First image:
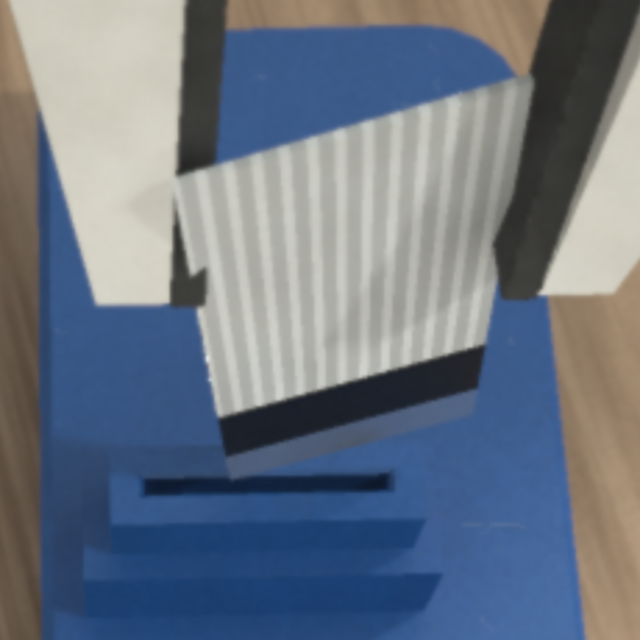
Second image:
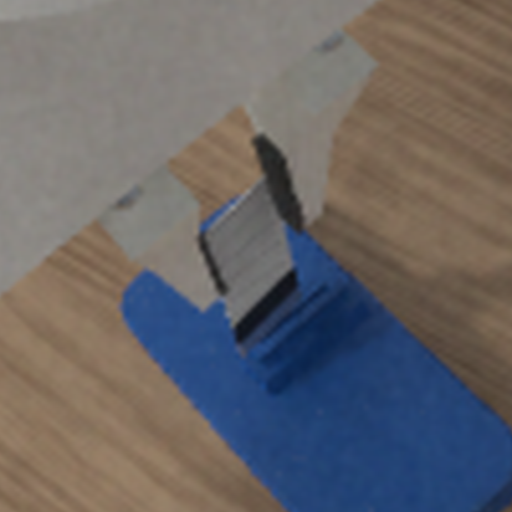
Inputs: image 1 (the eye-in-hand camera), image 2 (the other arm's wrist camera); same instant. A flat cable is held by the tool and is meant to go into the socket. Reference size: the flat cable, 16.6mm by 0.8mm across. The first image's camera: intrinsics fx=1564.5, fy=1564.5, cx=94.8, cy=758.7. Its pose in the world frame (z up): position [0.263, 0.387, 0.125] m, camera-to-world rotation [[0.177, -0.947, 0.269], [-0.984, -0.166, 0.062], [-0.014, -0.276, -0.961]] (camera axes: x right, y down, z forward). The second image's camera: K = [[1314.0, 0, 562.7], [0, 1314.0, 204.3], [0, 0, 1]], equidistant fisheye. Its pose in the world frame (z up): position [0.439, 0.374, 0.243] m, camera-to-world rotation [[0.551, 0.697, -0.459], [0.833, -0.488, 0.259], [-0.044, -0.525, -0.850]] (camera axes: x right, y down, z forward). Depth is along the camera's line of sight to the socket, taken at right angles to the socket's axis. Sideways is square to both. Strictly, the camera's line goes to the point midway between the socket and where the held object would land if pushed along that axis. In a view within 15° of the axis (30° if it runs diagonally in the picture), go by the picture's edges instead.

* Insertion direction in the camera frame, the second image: [0.04, 0.52, 0.85]

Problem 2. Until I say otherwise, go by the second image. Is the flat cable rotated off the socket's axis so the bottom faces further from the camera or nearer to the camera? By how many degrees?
Nearer, 6.1°

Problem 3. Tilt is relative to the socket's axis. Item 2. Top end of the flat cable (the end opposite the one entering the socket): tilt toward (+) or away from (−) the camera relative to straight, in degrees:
-6.1°

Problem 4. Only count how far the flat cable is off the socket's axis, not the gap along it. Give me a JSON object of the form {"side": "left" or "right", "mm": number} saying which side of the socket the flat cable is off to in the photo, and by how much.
{"side": "left", "mm": 5}

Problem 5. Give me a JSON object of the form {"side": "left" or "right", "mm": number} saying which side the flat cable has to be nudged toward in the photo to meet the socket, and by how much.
{"side": "right", "mm": 5}
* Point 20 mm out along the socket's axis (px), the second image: (268, 261)

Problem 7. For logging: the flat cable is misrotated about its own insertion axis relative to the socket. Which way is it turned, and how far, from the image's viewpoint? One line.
counterclockwise 11.4 degrees

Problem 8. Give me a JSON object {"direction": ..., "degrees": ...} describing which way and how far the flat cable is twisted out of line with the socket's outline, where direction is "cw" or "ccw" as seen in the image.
{"direction": "ccw", "degrees": 11.4}
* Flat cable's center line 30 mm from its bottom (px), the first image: (349, 198)
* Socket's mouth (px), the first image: (266, 482)
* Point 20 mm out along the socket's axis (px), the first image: (298, 326)
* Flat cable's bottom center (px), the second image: (271, 326)
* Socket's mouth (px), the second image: (293, 312)

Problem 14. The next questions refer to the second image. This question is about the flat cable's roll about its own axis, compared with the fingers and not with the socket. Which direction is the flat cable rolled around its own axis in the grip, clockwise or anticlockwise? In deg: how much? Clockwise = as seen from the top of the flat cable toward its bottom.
Anticlockwise, 11.7°

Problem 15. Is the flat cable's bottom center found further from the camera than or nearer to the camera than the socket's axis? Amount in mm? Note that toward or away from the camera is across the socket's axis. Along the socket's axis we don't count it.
Nearer, 3 mm
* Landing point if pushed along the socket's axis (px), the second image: (276, 334)
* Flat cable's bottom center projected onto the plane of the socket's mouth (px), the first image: (342, 465)

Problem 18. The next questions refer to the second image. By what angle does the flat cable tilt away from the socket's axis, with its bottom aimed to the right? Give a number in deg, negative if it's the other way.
-6.9
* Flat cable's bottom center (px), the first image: (349, 442)
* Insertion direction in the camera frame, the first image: [0.01, 0.28, 0.96]
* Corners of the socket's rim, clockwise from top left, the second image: (257, 339), (325, 282), (329, 286), (261, 343)

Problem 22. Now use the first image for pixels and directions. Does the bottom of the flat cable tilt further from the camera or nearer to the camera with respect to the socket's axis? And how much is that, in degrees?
Further, 6.2°

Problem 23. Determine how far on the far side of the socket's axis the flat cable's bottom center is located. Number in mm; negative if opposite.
3

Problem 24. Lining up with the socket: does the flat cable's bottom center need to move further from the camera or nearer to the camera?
Nearer
